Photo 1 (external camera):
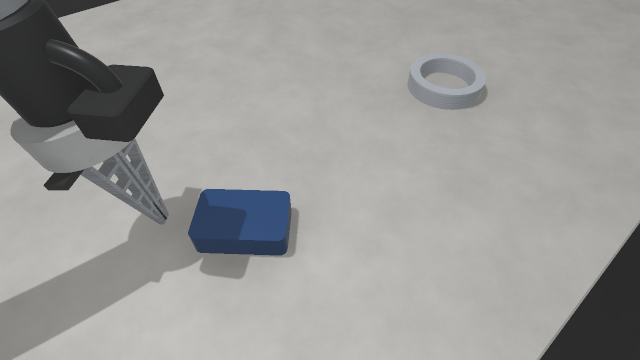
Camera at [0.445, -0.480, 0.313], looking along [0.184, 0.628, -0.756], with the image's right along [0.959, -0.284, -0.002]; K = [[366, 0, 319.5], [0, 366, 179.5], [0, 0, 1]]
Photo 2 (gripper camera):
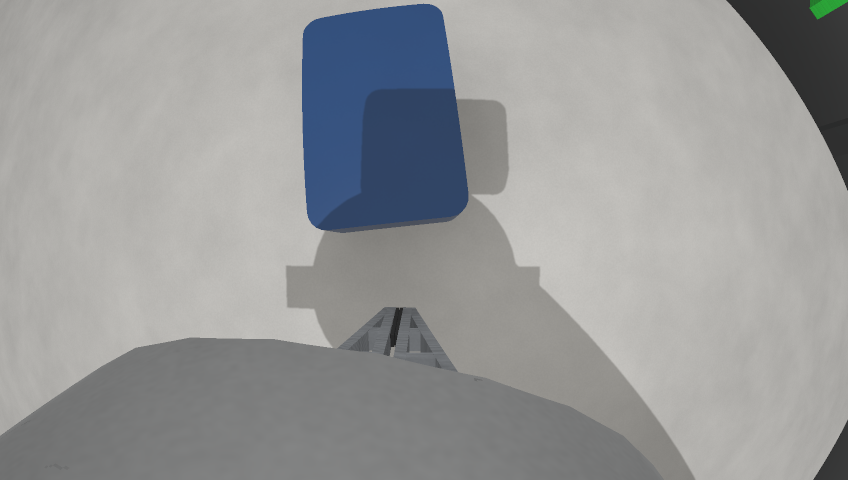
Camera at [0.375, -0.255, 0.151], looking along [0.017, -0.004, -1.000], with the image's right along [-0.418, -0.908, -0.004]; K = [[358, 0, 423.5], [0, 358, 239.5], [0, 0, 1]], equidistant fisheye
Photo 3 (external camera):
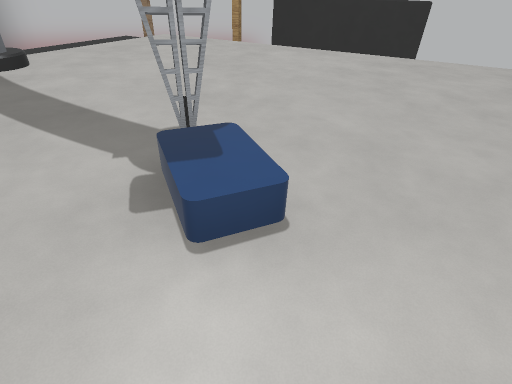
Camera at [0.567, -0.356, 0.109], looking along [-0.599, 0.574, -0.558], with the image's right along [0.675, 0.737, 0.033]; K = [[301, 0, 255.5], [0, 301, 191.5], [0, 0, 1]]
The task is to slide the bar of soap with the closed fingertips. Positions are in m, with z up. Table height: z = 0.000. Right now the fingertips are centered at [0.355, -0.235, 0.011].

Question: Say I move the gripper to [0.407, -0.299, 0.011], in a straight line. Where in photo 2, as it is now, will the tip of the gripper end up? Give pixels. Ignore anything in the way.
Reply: [490, 128]

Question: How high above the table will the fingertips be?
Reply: 0.011 m

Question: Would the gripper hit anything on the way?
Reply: Yes
